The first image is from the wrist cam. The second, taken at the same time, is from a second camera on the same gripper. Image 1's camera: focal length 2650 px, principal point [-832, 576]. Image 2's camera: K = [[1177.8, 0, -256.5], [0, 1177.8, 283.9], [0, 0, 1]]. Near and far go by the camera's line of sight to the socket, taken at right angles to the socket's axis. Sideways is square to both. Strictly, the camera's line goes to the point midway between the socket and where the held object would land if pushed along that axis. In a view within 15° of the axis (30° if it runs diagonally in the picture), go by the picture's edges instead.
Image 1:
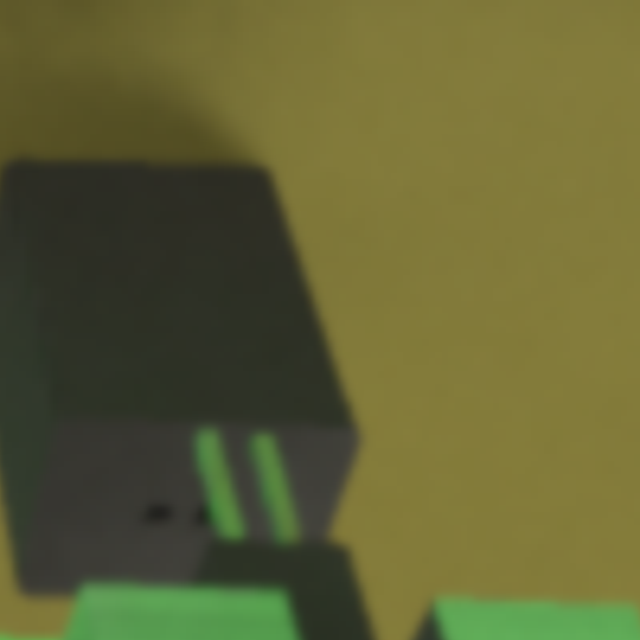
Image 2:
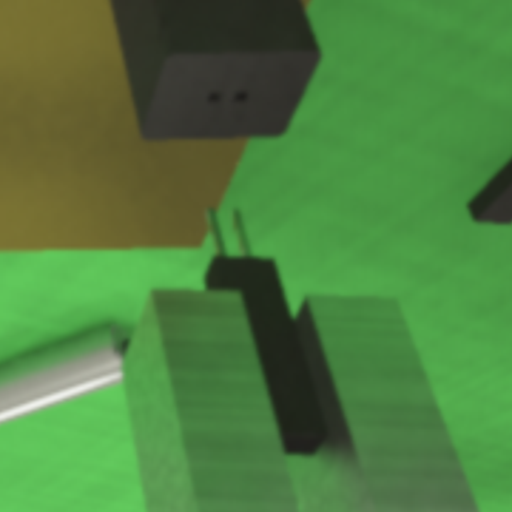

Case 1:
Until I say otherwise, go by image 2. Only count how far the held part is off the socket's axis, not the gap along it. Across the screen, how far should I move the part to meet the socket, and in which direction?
3.4 mm to the right
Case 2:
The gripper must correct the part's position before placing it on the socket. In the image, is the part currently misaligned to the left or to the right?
To the left
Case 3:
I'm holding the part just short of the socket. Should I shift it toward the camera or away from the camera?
I should shift it toward the camera.
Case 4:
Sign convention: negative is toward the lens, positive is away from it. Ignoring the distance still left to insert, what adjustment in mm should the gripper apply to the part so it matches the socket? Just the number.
-10.0
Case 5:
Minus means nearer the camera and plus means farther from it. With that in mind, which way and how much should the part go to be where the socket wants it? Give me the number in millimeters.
-10.0 mm
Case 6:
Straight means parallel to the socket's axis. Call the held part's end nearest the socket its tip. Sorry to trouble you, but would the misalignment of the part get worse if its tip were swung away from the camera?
Yes
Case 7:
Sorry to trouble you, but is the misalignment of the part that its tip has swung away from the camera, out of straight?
Yes
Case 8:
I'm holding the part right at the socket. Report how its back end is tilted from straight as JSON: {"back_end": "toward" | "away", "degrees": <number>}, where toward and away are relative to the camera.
{"back_end": "toward", "degrees": 7}
